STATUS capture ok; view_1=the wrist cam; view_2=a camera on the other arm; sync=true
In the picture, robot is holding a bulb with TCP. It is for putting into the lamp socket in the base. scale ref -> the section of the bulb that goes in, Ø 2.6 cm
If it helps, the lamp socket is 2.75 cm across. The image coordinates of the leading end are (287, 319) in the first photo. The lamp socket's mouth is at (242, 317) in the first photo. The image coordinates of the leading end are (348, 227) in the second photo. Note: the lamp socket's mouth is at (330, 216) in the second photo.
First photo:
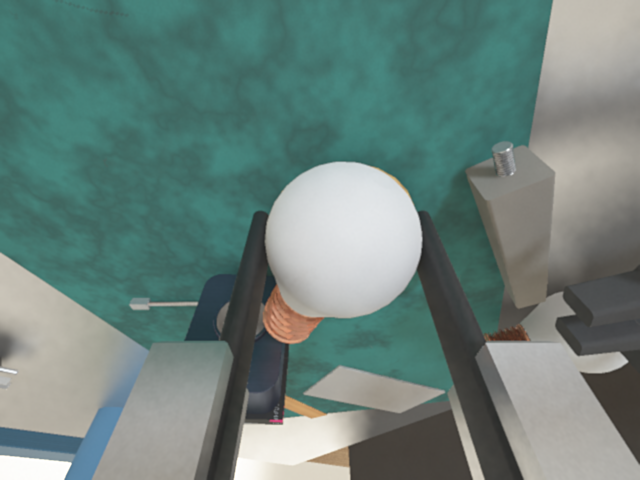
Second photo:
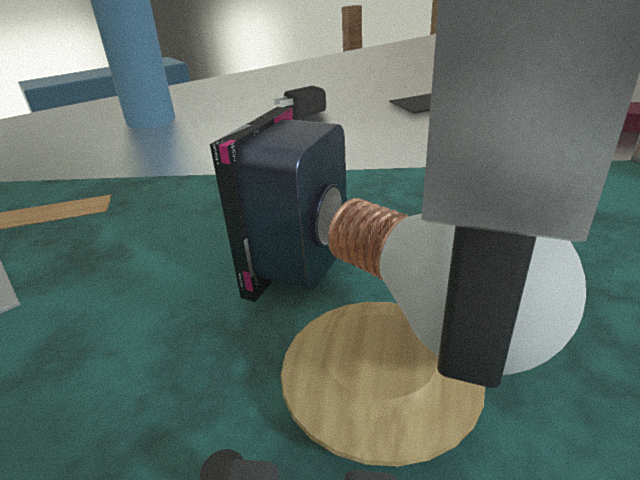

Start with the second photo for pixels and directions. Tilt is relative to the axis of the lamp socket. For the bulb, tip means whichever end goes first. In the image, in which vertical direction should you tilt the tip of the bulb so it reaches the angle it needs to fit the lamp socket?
Down
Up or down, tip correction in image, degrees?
Down 9.6°
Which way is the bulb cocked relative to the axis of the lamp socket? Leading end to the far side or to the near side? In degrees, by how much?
far side, 17.1 degrees
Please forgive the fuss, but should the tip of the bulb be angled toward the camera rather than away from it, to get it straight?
Yes
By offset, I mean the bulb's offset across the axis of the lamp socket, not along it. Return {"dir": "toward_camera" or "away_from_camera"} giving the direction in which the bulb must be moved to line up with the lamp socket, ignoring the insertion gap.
{"dir": "away_from_camera"}
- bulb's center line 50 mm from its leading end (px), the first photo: (332, 254)
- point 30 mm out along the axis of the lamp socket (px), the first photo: (236, 283)
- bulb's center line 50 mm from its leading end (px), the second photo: (462, 275)
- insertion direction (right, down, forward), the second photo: [-0.90, -0.18, 0.39]
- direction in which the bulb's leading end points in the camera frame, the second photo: [-0.71, -0.33, 0.62]
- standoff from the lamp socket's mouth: 20 mm
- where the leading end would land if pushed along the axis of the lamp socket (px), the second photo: (303, 219)
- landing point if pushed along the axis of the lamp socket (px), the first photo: (287, 339)
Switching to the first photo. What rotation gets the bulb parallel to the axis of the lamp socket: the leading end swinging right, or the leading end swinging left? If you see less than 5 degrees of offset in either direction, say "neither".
right
